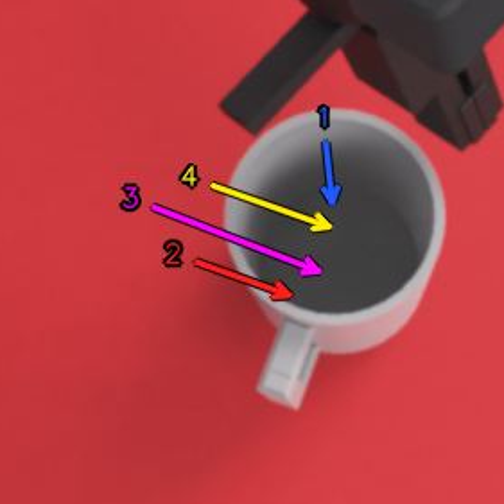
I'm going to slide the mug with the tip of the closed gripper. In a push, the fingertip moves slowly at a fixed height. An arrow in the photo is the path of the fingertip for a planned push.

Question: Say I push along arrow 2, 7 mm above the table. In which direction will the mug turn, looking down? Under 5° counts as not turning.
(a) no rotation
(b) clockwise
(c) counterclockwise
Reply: c
